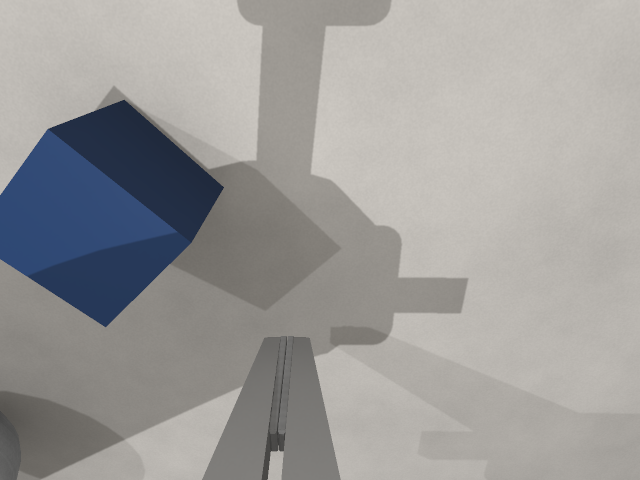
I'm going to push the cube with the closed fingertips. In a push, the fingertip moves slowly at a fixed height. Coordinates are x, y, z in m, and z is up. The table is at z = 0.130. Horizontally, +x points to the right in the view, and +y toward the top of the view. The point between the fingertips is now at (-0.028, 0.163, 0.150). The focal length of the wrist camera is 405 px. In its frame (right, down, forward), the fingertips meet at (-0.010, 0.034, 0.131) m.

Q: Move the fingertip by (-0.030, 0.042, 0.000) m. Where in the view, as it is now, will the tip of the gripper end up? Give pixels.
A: (173, 226)

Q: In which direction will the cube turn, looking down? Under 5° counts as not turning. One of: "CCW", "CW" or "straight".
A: CCW

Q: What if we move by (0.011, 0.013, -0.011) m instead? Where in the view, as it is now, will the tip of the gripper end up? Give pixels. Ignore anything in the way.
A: (321, 291)

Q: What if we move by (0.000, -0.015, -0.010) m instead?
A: (292, 356)
